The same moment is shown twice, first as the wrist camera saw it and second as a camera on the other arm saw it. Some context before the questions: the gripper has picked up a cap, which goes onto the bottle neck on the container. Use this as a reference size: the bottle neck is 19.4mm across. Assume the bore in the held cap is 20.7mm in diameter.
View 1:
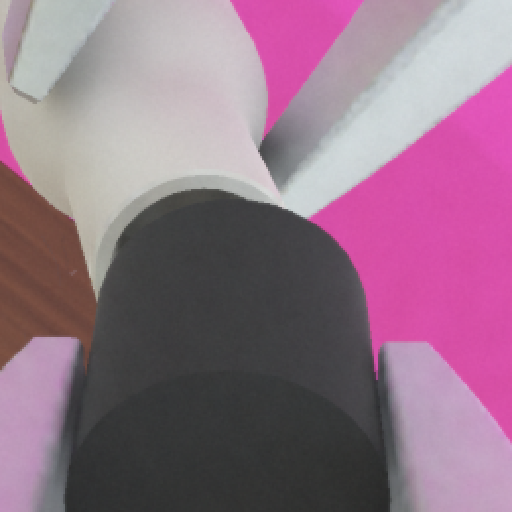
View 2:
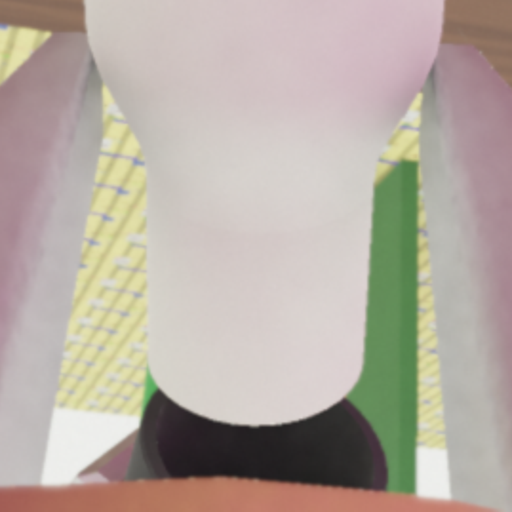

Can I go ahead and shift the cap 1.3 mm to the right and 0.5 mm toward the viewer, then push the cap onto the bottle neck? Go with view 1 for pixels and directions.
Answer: Not yet. That move goes the wrong way. Swing the cap's rear end 11° to the right and 7° away from the viewer, pivoting on its leading end. Shift the cap 1.3 mm to the left and 0.5 mm toward the viewer. Then slide it straight on.
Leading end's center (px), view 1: (233, 319)
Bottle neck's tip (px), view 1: (196, 265)
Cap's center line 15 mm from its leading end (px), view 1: (230, 413)
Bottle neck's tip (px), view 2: (255, 356)
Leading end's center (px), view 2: (266, 446)
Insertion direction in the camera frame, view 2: [0.03, -0.91, -0.41]
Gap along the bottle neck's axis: 9.5 mm
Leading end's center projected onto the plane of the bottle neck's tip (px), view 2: (268, 362)
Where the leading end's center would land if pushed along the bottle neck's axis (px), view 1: (211, 264)

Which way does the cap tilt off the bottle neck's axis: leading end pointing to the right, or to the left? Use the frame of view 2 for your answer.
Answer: Right
